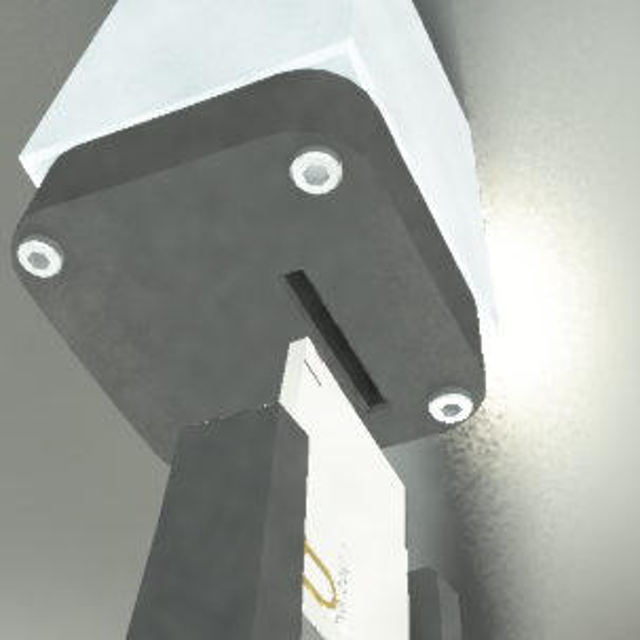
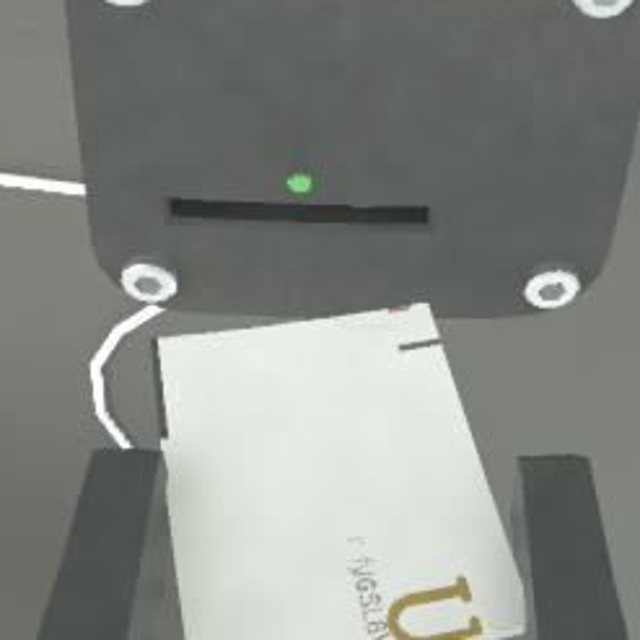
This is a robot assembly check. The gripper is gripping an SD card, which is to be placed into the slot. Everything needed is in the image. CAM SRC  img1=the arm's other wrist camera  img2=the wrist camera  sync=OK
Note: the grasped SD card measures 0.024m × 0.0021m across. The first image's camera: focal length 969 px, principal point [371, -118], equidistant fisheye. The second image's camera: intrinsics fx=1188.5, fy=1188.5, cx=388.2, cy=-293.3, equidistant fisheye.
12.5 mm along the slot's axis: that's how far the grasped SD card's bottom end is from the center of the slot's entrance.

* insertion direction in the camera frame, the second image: [-0.04, -0.32, 0.95]
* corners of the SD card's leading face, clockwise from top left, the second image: [149, 337], [427, 300], [426, 315], [152, 351]
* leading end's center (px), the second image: [290, 328]

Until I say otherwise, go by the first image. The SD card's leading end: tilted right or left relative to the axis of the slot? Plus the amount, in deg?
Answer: right, 1°

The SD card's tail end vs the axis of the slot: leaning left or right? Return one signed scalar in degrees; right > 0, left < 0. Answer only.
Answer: -1
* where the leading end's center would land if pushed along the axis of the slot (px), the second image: [293, 231]
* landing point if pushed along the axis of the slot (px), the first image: [354, 344]

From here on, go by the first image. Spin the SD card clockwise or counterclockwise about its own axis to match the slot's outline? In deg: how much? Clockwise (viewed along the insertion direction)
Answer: clockwise, 3°
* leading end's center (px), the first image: [350, 420]
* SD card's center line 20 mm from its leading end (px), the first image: [341, 542]
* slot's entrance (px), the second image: [299, 217]
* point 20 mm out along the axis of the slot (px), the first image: [329, 472]

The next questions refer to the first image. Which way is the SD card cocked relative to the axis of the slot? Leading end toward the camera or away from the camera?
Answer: away

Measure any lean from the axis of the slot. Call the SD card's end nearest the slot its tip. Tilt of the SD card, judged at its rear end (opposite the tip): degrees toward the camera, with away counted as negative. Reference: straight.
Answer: 11°
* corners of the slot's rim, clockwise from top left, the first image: [283, 278], [302, 272], [386, 405], [368, 410]
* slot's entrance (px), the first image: [337, 345]

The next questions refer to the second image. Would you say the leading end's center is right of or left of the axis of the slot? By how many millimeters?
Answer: left, 0.6 mm
